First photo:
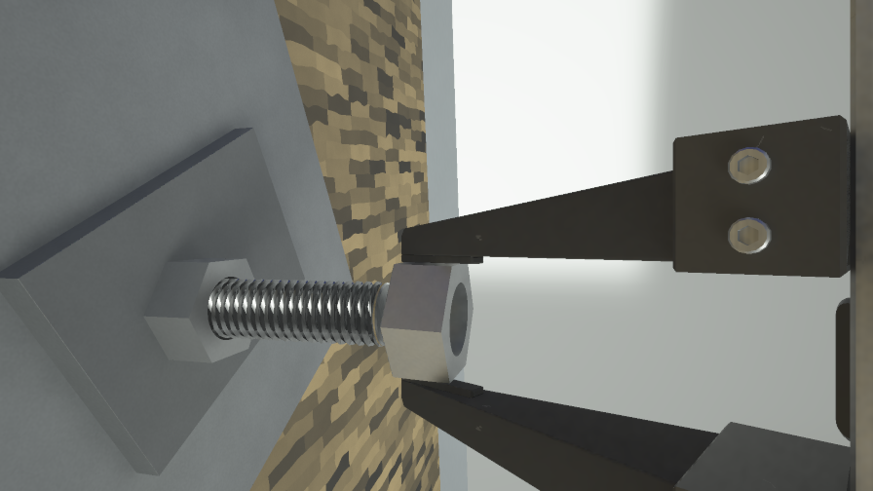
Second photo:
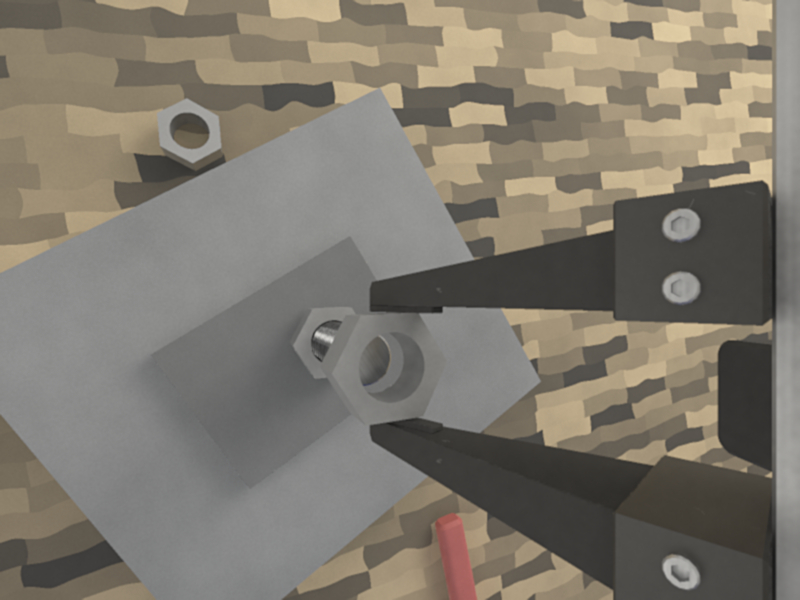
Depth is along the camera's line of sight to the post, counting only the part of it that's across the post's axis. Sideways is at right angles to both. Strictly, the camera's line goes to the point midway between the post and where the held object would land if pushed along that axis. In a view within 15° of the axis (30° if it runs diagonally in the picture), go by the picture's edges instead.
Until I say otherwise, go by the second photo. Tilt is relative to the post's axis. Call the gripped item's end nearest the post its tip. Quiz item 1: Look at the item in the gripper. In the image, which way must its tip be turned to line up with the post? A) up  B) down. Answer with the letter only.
A

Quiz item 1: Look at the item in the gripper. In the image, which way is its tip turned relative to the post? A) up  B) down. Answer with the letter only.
B

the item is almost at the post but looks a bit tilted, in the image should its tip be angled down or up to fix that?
its tip should be angled up.

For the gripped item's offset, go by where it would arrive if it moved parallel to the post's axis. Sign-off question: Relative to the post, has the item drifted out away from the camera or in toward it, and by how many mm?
Out away from the camera, 1.2 mm

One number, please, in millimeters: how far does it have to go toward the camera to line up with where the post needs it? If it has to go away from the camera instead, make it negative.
+1.2 mm

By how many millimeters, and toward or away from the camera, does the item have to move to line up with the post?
1.2 mm toward the camera.
